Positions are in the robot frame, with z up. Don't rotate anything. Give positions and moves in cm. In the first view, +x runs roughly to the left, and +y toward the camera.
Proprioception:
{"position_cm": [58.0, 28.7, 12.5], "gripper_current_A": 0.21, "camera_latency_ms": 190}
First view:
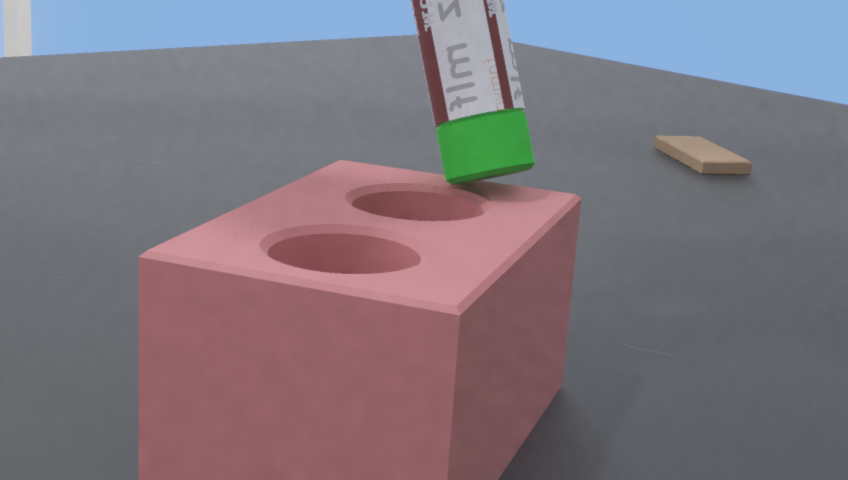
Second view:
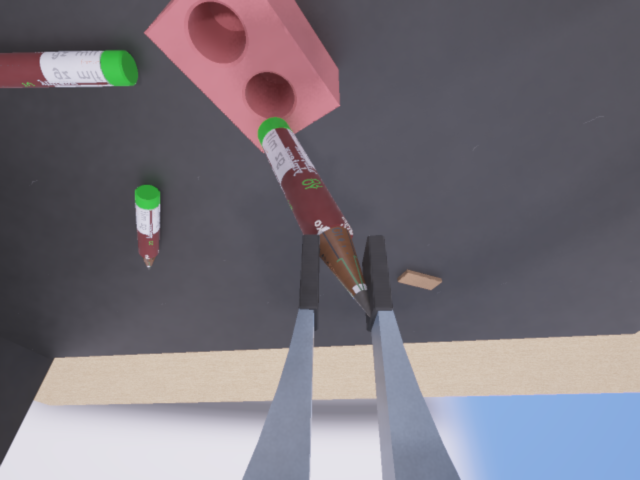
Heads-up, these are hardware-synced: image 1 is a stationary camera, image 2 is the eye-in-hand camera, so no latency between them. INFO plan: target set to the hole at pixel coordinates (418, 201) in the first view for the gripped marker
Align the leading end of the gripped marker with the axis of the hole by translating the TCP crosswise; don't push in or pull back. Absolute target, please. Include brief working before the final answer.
Now at [58.0, 28.7, 12.5]
Move by [1.4, 1.0, 0.0]
x: 58.0 + 1.4 = 59.4
y: 28.7 + 1.0 = 29.7
z: 12.5 + 0.0 = 12.5
Final answer: [59.4, 29.7, 12.5]
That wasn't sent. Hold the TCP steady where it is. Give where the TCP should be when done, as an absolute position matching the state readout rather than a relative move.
[58.0, 28.7, 12.5]
